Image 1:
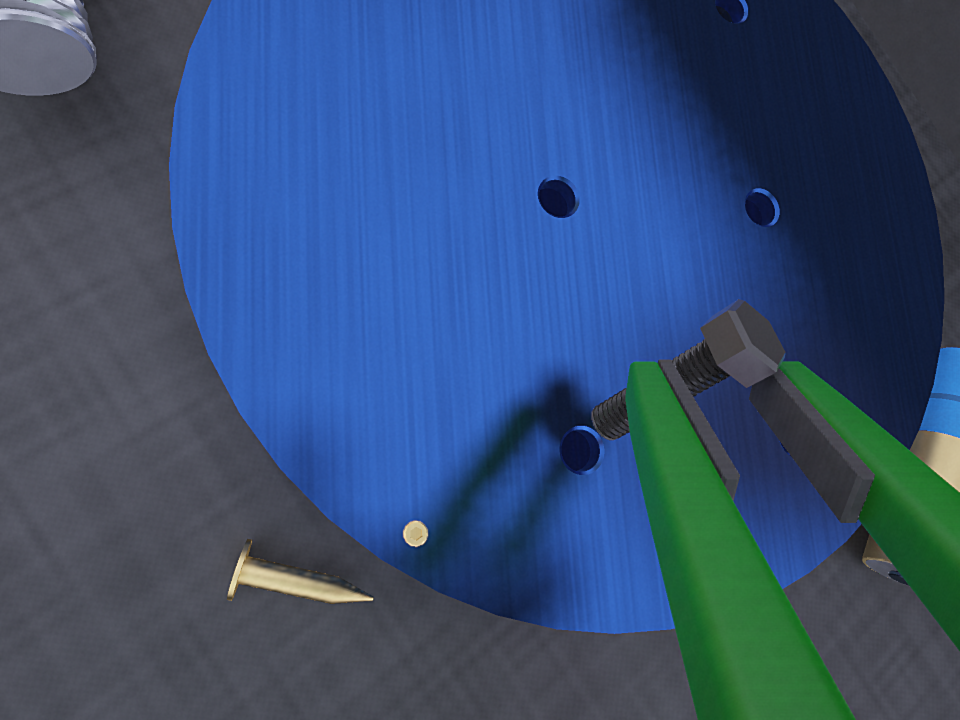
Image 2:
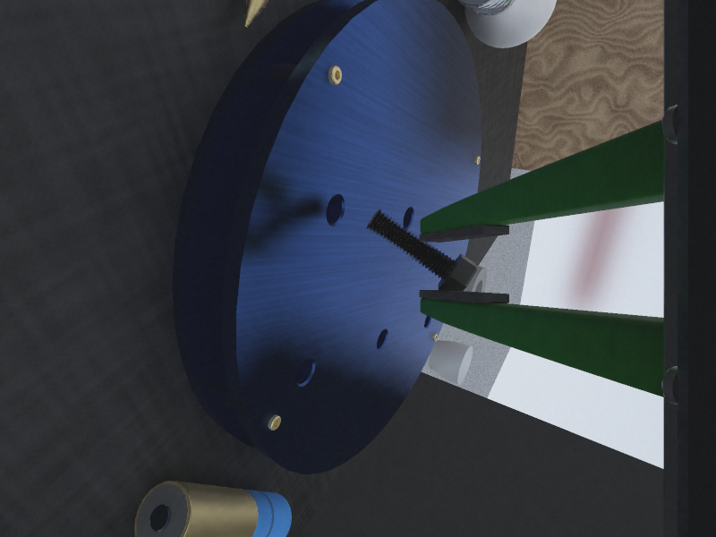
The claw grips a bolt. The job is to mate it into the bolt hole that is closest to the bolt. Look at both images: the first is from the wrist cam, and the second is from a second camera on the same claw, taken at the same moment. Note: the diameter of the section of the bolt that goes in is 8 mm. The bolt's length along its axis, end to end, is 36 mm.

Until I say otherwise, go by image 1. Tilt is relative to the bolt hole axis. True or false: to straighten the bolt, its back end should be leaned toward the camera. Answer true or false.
true
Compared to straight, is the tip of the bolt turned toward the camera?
Yes
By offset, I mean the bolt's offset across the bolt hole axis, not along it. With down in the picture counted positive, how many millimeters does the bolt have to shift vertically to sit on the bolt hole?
5.1 mm
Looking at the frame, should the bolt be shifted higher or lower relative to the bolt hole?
Lower
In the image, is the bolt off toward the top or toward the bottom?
Top
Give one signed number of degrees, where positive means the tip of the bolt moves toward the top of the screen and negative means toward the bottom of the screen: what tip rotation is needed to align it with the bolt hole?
19
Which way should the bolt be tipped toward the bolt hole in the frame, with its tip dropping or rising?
rising
